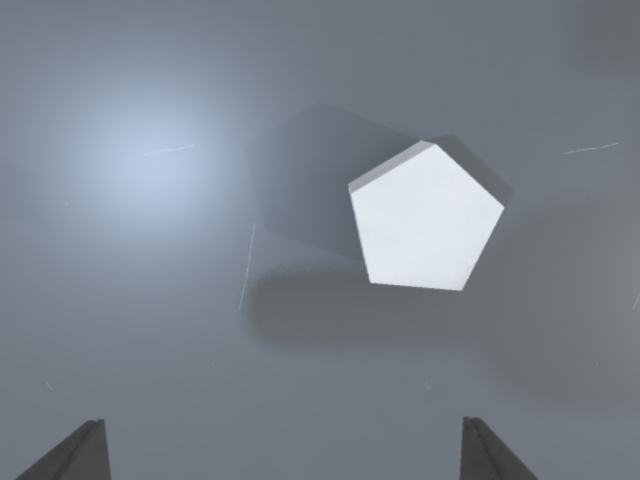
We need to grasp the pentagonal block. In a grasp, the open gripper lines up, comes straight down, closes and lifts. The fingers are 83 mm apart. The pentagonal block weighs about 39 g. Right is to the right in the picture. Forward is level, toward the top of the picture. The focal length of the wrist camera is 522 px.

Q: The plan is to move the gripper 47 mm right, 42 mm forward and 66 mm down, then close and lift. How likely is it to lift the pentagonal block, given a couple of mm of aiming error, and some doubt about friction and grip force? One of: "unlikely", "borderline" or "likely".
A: likely

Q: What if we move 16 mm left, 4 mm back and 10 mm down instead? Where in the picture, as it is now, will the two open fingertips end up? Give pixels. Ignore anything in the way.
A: [63, 442] and [387, 440]

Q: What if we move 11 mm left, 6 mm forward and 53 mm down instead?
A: [136, 335] and [386, 333]
